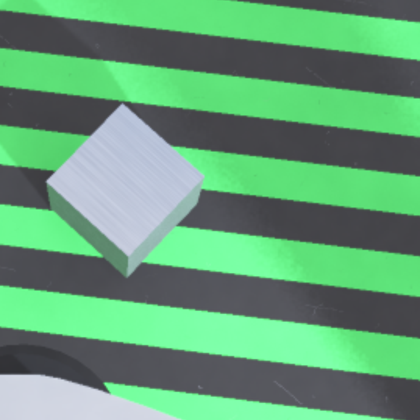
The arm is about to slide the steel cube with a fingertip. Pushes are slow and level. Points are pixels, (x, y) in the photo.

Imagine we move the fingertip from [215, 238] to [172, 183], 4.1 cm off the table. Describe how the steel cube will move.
It slides, and turns counterclockwise by about 15° (seen from above).
